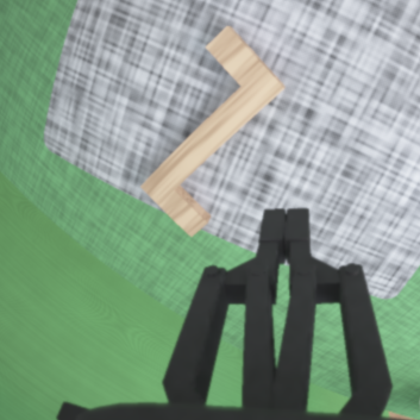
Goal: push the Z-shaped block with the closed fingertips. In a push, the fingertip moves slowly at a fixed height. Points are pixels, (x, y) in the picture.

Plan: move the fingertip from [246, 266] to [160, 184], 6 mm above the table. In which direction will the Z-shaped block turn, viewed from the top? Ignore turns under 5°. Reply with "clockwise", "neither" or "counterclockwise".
clockwise
